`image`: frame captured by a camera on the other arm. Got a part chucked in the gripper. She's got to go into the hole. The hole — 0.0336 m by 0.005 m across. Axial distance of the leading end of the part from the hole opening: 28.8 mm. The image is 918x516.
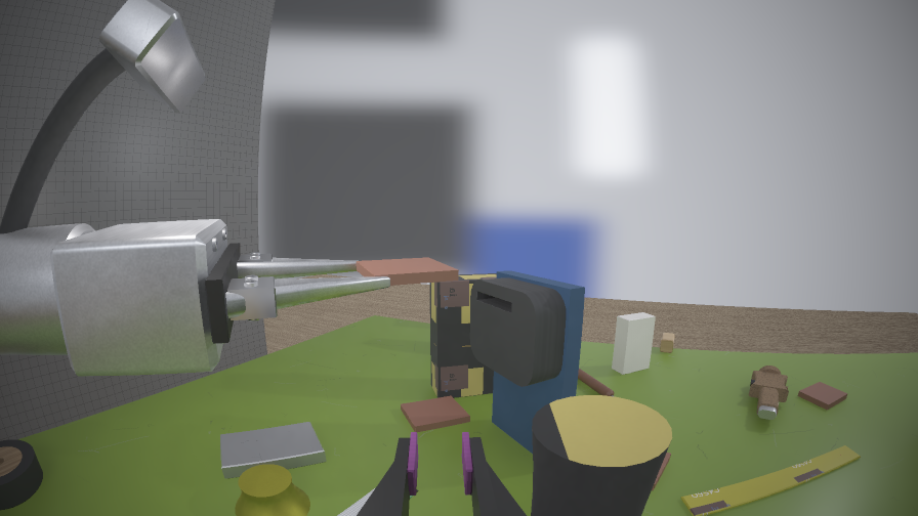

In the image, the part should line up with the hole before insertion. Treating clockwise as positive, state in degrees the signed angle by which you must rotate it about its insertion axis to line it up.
-4°
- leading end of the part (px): [442, 268]
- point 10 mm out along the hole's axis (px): [476, 303]
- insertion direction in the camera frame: [0.89, -0.05, 0.46]
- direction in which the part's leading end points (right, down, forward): [0.88, -0.05, 0.46]
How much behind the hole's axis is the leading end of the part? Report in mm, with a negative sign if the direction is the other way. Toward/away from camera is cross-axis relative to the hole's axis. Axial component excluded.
-3.5
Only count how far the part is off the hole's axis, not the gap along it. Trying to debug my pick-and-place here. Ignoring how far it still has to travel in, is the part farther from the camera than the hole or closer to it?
Closer
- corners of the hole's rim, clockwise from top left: [476, 291], [511, 302], [511, 313], [476, 299]
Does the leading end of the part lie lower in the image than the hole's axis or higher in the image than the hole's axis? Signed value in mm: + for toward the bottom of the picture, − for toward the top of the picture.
-18.9
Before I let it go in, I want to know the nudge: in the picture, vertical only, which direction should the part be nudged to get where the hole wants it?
Down
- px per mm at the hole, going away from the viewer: 1.0
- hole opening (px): [493, 301]
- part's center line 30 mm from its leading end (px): [382, 271]
